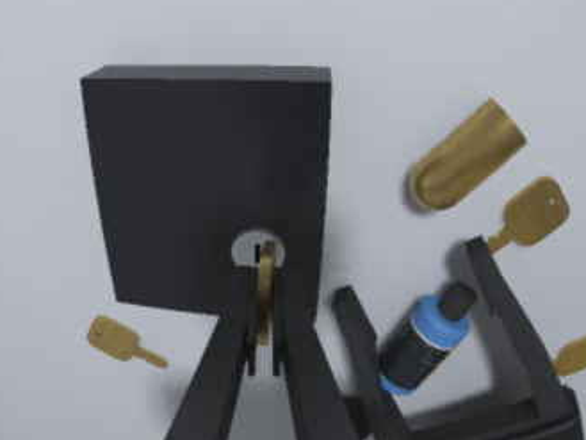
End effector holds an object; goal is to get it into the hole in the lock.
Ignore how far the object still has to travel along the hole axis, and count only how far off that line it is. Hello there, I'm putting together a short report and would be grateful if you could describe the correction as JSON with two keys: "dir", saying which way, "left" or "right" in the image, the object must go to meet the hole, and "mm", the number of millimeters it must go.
{"dir": "left", "mm": 5.8}
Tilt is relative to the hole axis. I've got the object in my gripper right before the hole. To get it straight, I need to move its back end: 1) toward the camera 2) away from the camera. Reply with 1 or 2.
2
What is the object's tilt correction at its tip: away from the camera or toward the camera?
The tip needs 19° toward the camera.
